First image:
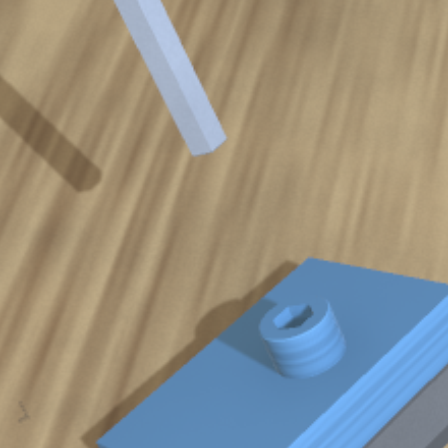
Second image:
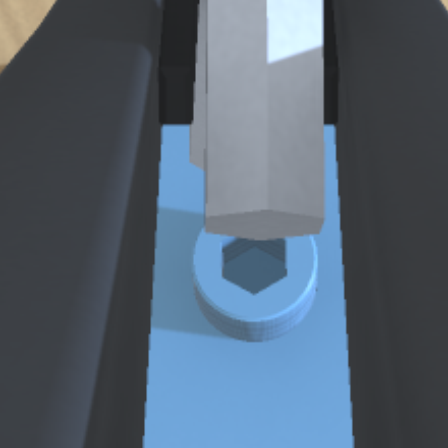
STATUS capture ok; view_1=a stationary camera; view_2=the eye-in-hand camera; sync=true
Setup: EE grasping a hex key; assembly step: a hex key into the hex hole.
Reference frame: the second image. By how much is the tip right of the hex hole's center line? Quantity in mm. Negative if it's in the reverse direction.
-2.2
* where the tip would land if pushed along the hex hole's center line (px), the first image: [285, 315]
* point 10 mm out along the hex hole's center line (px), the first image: [275, 276]
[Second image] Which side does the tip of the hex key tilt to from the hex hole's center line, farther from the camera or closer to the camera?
farther
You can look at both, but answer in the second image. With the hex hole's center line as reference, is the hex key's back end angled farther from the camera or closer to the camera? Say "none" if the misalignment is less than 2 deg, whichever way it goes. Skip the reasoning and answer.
closer
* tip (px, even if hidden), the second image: [225, 144]
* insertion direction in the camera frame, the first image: [0.43, 0.80, 0.41]
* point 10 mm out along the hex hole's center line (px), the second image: [252, 233]
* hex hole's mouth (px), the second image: [253, 258]
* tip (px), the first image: [208, 145]
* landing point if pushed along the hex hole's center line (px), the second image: [235, 259]
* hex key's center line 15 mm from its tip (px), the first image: [175, 78]
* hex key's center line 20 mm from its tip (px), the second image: [232, 84]
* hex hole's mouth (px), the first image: [293, 316]
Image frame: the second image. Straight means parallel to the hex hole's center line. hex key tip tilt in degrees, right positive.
-3
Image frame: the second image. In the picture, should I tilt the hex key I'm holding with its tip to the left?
No
